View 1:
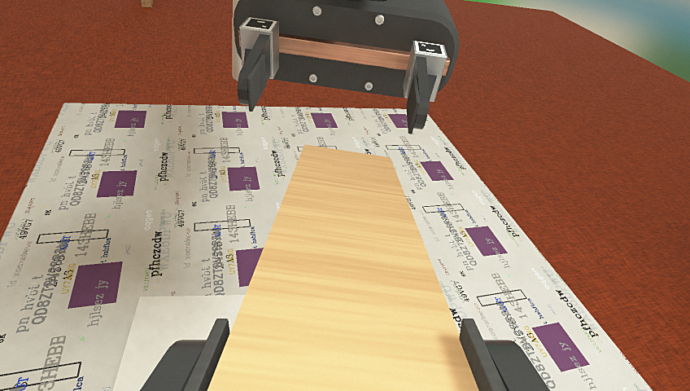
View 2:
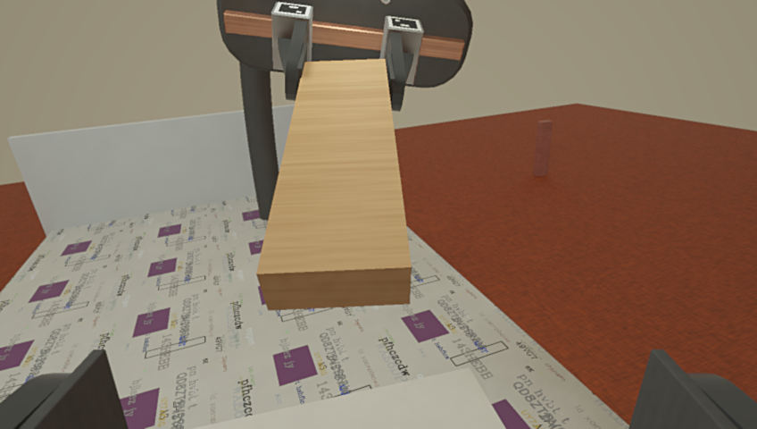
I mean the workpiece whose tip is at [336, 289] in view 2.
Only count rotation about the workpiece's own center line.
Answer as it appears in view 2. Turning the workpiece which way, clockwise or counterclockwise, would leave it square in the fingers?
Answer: clockwise
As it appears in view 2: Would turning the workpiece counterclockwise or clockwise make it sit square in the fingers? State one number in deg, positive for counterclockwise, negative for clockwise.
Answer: -8.8
